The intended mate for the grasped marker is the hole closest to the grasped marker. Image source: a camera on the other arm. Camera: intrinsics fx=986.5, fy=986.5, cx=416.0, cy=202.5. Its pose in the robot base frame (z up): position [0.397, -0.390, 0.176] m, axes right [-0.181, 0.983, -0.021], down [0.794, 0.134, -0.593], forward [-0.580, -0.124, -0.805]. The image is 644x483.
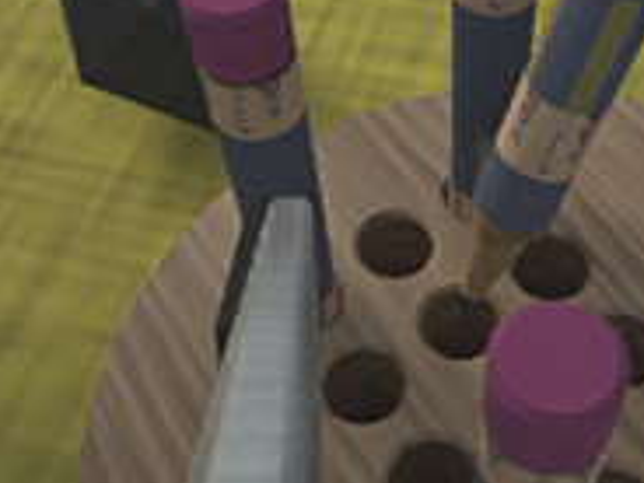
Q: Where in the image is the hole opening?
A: [460, 322]

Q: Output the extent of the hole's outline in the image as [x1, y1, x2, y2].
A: [420, 287, 501, 358]

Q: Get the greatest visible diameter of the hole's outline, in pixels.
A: 81 px

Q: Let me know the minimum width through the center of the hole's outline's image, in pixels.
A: 70 px

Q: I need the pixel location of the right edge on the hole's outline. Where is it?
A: [501, 323]

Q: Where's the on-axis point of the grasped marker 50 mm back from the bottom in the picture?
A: [587, 45]

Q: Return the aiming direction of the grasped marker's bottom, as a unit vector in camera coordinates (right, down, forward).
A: [-0.28, 0.73, 0.63]

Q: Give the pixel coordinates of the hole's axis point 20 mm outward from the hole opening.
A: [462, 251]

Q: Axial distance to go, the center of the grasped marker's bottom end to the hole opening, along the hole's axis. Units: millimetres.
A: 3.1 mm

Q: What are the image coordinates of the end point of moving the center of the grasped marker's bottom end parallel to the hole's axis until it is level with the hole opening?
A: [460, 327]

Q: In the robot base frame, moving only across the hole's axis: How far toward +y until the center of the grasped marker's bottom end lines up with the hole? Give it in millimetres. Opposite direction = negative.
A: -0.1

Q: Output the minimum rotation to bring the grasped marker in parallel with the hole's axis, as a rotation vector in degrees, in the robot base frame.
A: [15, 16, 0]

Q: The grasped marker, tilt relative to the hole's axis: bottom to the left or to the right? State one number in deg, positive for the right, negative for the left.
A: -17

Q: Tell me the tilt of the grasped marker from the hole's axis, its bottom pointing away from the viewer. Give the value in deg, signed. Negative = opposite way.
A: -14

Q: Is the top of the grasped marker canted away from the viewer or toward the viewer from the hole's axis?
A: away

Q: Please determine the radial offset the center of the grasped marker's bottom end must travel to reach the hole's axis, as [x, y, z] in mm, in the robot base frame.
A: [-0.9, -0.1, 0.0]

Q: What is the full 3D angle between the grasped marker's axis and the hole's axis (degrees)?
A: 22°
